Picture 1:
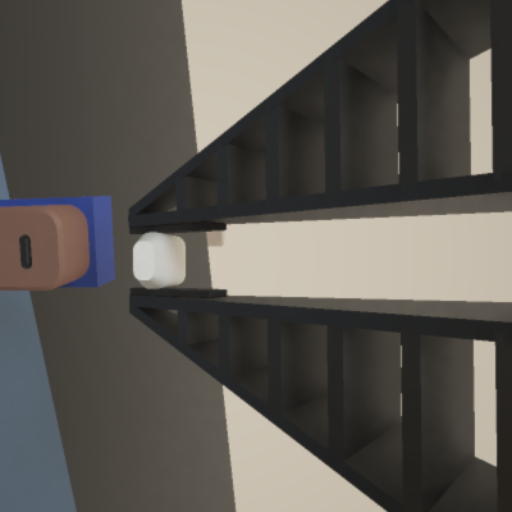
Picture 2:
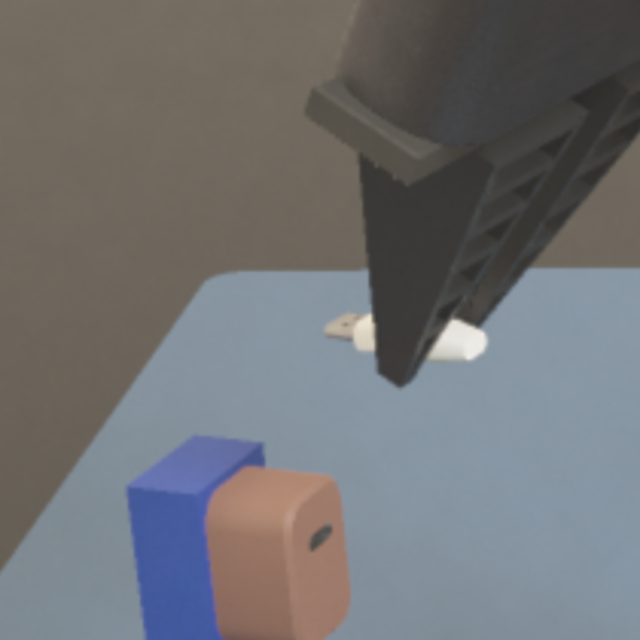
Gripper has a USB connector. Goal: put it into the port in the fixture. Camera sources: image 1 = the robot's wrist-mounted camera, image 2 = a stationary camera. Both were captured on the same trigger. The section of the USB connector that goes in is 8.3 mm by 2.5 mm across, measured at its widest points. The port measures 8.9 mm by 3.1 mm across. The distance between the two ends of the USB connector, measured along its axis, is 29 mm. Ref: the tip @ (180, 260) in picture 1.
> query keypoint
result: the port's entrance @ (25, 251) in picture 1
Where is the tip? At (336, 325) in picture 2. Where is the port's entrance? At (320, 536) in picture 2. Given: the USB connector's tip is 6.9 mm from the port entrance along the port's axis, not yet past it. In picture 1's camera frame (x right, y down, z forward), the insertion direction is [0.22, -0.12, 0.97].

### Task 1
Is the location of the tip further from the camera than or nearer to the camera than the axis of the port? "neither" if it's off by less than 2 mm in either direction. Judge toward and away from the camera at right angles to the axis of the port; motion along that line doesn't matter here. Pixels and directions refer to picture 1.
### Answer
Nearer
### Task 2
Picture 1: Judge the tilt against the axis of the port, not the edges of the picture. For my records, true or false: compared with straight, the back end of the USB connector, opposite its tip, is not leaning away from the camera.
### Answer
True
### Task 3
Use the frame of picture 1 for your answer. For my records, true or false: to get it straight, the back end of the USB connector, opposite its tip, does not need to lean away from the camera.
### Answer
False
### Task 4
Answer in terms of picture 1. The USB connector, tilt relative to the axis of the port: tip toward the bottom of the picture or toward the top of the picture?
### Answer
Down
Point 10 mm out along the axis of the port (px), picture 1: (4, 256)
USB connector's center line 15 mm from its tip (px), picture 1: (163, 260)
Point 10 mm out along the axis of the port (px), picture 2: (369, 542)
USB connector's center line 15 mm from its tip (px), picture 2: (407, 335)
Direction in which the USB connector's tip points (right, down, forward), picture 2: [-0.86, -0.15, 0.48]
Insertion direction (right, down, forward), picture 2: [-0.92, -0.11, 0.38]
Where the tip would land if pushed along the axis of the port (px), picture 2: (302, 321)
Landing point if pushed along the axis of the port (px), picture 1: (186, 256)
